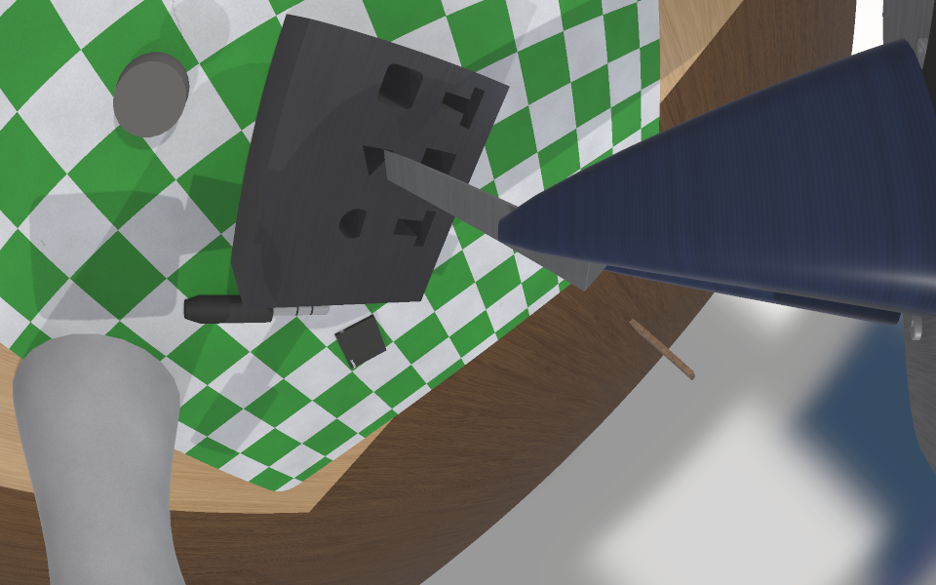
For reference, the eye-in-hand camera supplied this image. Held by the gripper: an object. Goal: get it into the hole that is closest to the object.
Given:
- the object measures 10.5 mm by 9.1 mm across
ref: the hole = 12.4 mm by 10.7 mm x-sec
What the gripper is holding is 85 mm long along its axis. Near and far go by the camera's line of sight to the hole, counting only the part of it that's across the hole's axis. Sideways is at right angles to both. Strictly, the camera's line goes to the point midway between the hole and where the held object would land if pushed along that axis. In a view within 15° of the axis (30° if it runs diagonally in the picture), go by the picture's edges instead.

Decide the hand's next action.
Tilt the object's rear end 8° down in the image and 5° away from the camera, pivoting on its tip. Roll it 8° counterclockwise, as seen from its rear end. Shift the object 3 mm down in the image and 2 mm toward the camera. Then push it straight in.
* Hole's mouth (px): (375, 157)
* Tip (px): (393, 162)
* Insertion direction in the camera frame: [-0.55, -0.58, 0.60]
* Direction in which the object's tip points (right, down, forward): [-0.59, -0.44, 0.67]
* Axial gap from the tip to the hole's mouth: 8 mm
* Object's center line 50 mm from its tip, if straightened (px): (478, 235)
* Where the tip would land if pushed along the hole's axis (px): (383, 154)
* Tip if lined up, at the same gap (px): (384, 165)
